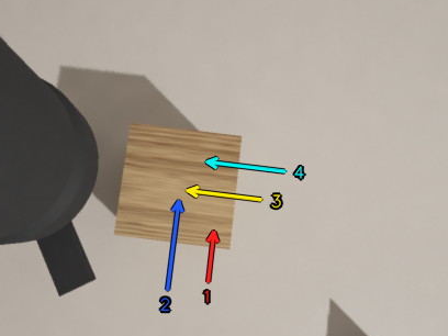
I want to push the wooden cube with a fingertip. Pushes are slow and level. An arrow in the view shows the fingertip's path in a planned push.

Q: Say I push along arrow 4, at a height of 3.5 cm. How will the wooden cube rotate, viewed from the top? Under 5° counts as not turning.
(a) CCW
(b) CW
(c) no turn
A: a
